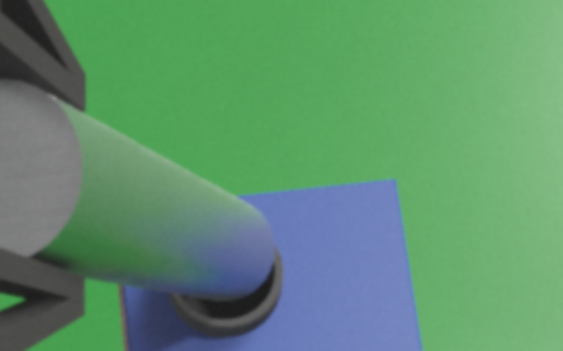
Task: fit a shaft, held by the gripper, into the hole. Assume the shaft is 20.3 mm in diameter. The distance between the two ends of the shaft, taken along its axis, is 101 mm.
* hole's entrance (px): (224, 271)
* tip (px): (224, 249)
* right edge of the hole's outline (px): (275, 271)
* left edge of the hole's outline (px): (174, 271)
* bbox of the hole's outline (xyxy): [174, 224, 275, 319]
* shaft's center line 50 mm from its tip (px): (144, 222)
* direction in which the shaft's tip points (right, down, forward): [0.29, -0.04, 0.96]
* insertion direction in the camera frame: [0.04, 0.24, 0.97]
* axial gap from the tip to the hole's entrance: 1.22 cm
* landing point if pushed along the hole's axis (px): (224, 271)

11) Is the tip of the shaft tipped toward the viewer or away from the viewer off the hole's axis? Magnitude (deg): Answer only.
away, 15.9 deg

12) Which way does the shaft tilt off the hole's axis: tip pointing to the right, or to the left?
right

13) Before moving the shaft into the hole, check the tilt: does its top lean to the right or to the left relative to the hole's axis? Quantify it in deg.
left, 14.3 deg
